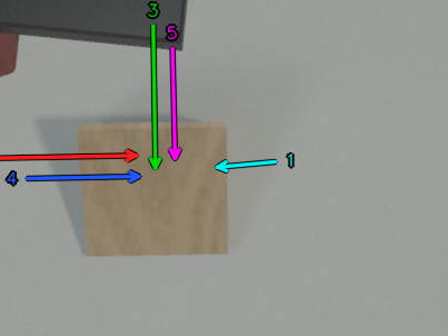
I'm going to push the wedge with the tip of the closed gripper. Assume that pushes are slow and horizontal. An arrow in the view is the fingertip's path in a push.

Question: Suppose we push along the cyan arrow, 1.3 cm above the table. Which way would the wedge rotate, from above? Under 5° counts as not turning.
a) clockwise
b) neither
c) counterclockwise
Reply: b

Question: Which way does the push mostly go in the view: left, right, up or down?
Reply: left

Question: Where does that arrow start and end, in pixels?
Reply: From (275, 161) to (217, 167)
